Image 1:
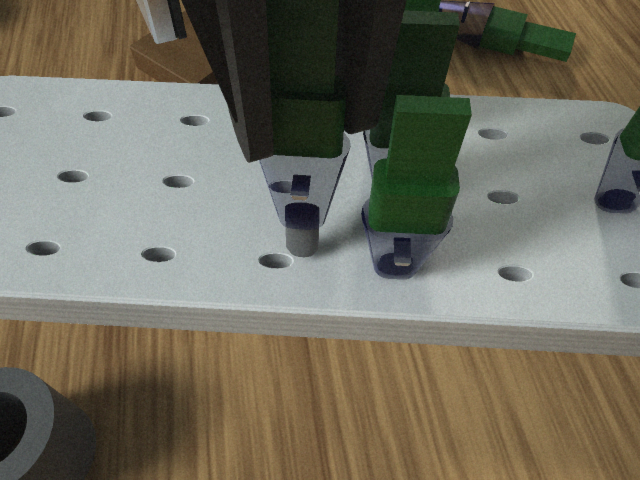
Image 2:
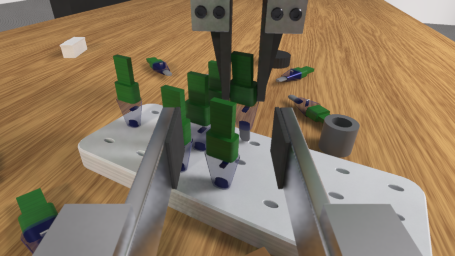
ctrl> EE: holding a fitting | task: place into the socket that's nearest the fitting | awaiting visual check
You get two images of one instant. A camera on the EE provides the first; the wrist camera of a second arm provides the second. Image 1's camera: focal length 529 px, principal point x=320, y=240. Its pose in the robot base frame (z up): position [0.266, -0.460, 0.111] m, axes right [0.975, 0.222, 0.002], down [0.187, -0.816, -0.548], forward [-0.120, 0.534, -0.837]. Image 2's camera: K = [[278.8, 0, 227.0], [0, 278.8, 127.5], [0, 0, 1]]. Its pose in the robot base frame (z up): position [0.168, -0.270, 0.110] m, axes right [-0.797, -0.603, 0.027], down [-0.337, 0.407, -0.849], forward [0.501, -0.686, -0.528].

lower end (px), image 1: x=302, y=252
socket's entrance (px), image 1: x=276, y=260
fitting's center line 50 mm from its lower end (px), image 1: x=302, y=47
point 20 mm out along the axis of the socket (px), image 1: x=269, y=208
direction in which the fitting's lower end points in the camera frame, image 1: [-0.02, 0.68, 0.73]
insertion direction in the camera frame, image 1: [0.00, 0.55, 0.84]
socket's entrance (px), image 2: x=254, y=143
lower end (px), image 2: x=244, y=139
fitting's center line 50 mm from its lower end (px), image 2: x=242, y=71
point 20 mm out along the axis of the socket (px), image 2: x=256, y=116
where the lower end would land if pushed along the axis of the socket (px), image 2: x=244, y=141
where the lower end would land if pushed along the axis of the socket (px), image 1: x=302, y=256
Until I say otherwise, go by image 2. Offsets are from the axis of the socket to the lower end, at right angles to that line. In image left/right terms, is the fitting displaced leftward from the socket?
Yes
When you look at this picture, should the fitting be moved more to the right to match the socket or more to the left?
right
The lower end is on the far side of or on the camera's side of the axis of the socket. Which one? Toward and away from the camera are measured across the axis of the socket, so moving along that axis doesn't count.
far side
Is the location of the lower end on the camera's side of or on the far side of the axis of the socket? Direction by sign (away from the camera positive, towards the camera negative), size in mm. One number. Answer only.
1
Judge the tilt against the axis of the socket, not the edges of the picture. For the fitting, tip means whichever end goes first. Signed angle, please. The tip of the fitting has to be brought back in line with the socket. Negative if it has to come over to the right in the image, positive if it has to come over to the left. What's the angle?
4.2°
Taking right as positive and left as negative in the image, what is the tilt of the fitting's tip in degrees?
4.2°
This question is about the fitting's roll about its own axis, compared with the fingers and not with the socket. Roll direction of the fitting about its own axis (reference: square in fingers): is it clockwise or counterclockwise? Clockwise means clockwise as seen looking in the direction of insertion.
clockwise
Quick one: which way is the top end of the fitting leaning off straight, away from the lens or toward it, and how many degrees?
Toward the lens, 9.1°
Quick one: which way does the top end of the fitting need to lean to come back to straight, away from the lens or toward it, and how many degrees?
Away from the lens, 9.1°
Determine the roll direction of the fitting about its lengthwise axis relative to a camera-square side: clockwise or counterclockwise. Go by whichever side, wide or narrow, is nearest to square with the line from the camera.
clockwise
